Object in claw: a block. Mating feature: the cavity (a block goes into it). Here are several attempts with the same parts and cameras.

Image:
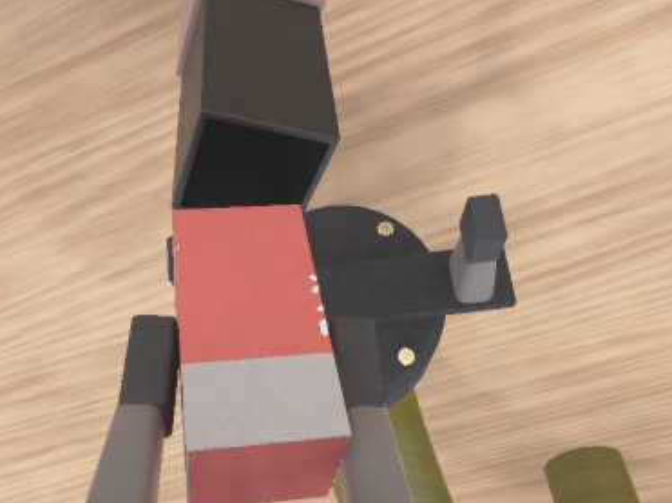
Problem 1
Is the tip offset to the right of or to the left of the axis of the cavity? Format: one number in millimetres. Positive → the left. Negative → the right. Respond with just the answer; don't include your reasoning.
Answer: 3.8
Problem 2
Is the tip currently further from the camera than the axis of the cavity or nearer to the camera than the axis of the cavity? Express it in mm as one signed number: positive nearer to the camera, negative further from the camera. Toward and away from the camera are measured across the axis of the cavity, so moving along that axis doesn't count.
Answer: -6.7
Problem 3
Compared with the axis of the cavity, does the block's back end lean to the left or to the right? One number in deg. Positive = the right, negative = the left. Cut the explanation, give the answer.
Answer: 6
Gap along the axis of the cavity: 12.8 mm

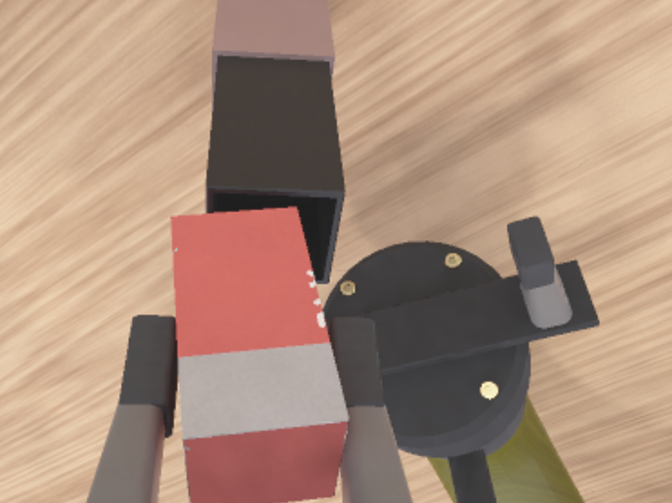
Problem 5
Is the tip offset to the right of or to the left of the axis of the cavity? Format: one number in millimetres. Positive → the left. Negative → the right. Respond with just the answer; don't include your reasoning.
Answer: 7.3
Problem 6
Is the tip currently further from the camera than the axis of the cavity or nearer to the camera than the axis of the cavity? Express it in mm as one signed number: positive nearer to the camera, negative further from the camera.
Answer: 3.3
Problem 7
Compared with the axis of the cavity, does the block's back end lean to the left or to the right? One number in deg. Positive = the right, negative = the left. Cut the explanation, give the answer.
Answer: 8
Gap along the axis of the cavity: 7.8 mm

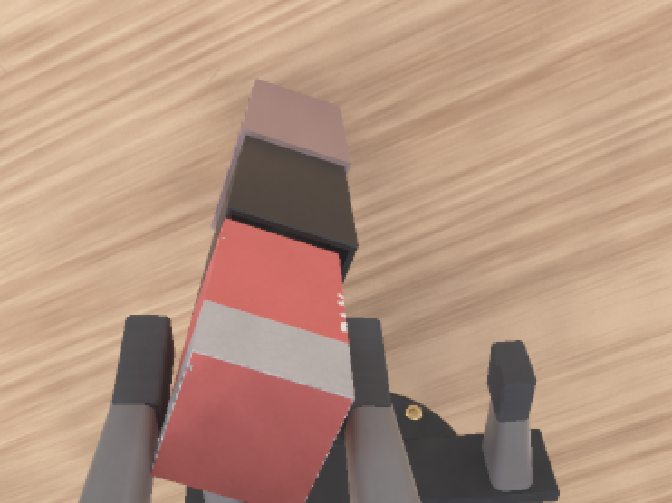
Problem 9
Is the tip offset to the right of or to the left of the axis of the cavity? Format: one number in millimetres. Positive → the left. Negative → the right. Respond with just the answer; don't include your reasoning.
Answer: 1.8
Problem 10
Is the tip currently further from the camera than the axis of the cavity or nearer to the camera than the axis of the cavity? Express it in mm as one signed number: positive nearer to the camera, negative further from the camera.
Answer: 0.9
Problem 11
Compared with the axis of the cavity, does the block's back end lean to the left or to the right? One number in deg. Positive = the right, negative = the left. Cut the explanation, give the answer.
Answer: 0
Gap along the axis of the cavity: 2.5 mm

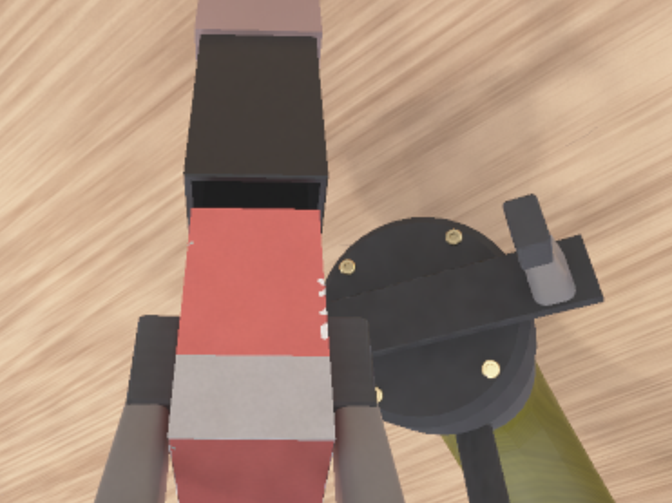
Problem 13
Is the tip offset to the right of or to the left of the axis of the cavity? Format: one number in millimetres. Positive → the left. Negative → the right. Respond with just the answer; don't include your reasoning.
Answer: 0.0
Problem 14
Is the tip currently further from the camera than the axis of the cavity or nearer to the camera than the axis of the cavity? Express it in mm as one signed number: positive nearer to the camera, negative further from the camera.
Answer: 0.0
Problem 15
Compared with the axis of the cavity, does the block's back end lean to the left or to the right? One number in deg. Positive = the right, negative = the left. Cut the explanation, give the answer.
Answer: 0
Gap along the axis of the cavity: 6.5 mm

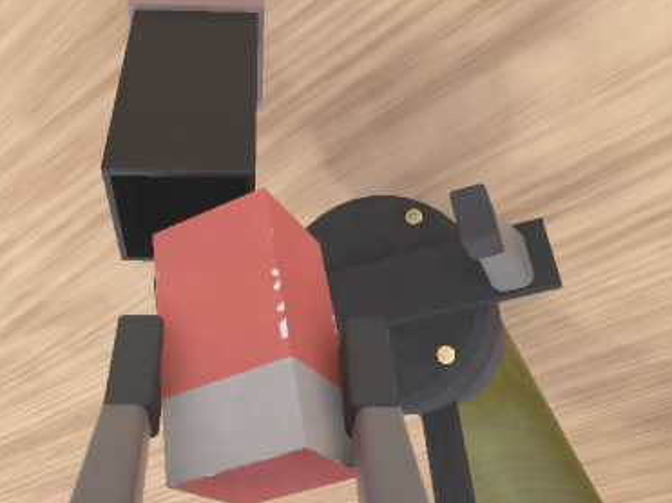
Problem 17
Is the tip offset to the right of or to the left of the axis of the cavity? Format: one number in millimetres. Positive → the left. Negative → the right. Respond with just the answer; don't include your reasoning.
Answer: -10.9
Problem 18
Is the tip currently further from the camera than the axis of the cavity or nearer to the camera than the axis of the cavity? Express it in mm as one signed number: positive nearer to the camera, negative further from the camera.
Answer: -0.9
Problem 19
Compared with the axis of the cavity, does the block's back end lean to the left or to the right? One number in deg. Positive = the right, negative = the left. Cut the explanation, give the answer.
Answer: 8
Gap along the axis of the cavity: 2.7 mm

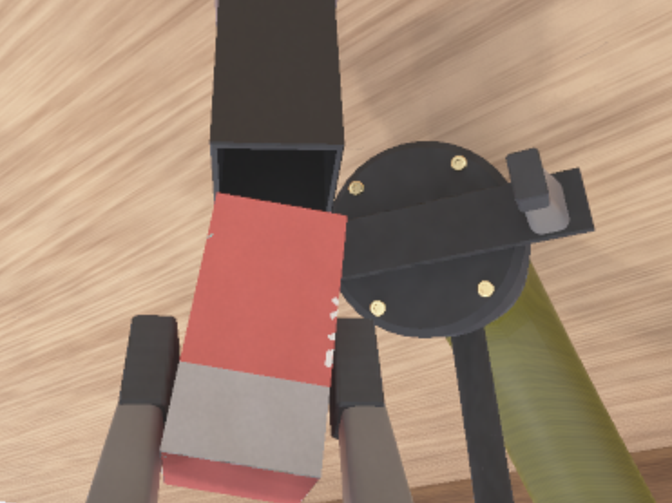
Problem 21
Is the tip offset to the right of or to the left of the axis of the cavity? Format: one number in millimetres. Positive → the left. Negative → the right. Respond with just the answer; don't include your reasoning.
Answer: 0.1
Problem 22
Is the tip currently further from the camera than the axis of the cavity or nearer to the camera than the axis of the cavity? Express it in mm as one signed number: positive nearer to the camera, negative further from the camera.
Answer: 10.4
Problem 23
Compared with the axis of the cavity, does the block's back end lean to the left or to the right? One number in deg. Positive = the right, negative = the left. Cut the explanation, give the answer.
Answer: -8
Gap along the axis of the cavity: 19.6 mm

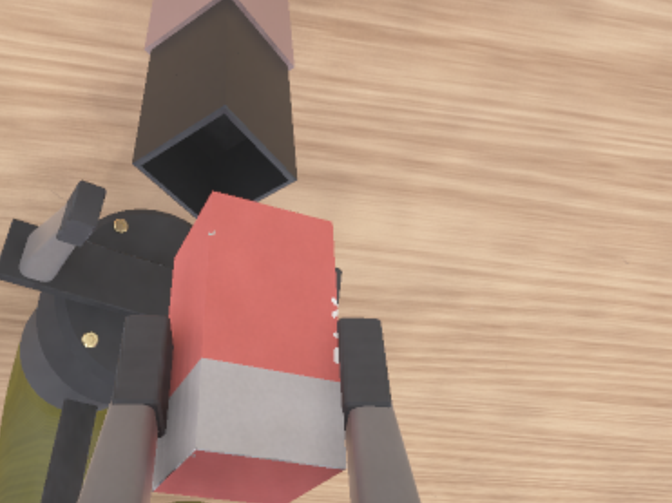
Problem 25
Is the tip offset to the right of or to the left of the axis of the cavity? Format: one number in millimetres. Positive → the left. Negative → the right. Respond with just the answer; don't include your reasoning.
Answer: -7.5
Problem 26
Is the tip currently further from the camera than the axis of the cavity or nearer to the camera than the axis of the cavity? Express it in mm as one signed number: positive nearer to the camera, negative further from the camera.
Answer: 10.1
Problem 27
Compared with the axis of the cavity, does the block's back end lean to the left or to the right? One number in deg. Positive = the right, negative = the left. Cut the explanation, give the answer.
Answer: -1
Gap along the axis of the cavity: 30.6 mm

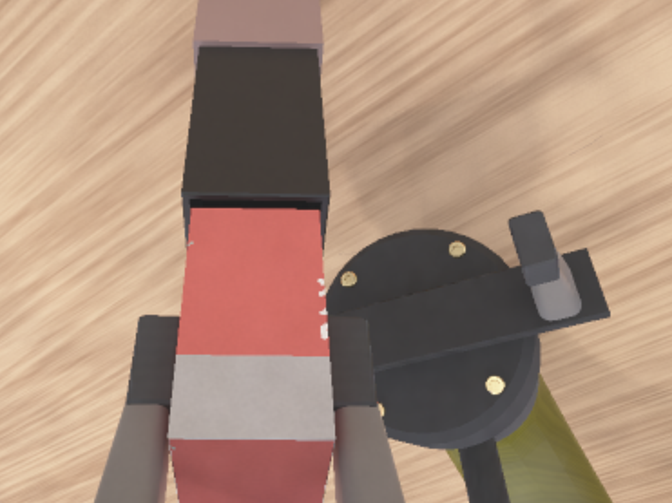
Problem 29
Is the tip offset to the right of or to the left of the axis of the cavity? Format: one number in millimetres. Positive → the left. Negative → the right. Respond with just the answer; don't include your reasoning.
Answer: 0.0
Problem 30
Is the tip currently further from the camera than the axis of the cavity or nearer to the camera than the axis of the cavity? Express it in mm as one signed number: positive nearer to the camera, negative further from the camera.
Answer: 0.0
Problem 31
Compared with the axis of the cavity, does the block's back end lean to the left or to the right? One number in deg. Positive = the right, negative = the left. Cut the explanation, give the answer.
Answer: 0
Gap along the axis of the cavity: 1.4 mm
